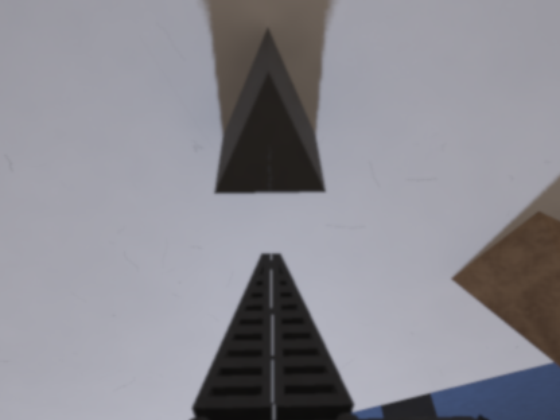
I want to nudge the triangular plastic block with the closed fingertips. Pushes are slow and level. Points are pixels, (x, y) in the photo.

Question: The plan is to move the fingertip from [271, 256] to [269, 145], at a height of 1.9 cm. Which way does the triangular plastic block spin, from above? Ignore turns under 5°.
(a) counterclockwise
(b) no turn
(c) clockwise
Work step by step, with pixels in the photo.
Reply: In the photo, it goes mostly up.
The center of mass is at [269, 128]. Projected to the push's height, it's at [269, 135].
The push's line passes through the center of mass.
Pushing up, through the center of mass, slides it with almost no turn.
Answer: b
